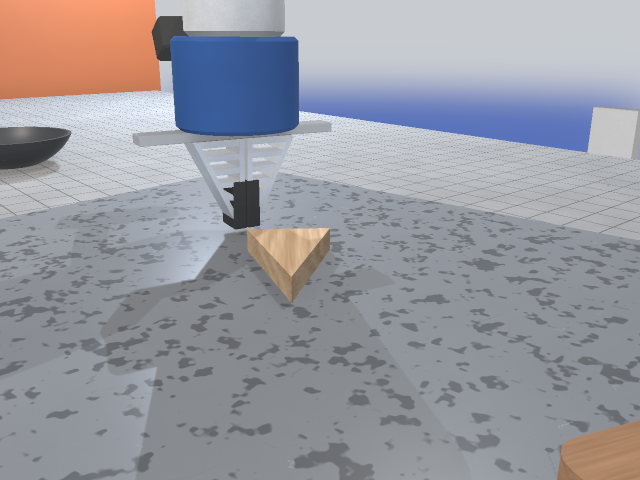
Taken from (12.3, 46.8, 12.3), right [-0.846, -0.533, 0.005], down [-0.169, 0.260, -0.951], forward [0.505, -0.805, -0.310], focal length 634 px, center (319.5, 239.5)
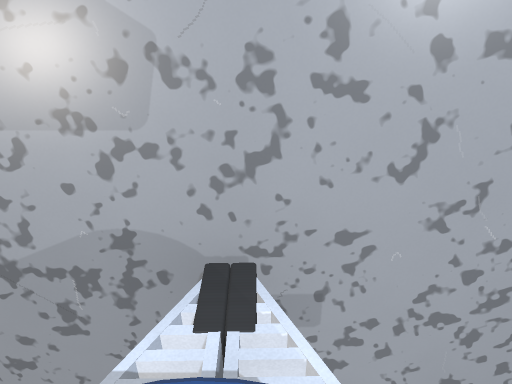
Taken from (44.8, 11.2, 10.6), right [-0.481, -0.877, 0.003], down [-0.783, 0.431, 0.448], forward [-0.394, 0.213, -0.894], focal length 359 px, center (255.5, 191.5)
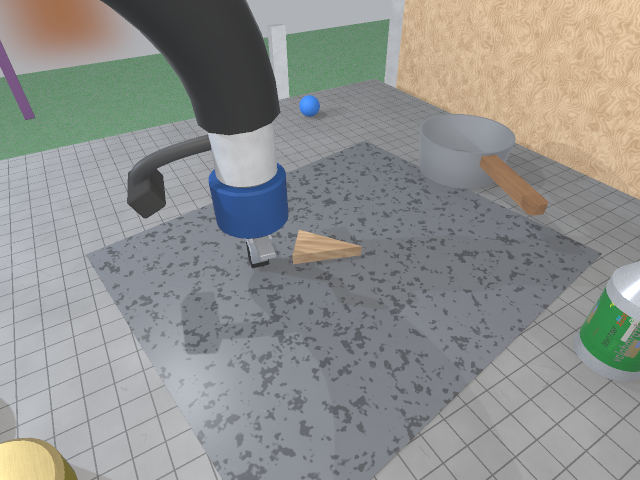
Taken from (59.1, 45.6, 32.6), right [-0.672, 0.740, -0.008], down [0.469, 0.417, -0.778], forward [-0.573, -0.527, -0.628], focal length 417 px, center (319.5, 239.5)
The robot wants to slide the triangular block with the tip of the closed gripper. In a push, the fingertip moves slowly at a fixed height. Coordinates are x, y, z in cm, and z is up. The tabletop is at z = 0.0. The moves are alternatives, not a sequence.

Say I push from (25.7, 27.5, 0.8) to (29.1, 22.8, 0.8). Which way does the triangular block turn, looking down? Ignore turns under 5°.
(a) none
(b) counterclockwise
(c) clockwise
a

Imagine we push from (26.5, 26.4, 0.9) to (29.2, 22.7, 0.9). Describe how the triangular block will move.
It slides along with almost no turn.

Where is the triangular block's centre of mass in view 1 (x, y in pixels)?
(289, 254)

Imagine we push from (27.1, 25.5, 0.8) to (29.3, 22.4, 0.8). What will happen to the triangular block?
It slides along with almost no turn.

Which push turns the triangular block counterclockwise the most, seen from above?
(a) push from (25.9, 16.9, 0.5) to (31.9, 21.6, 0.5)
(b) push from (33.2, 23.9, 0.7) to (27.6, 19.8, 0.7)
(b)
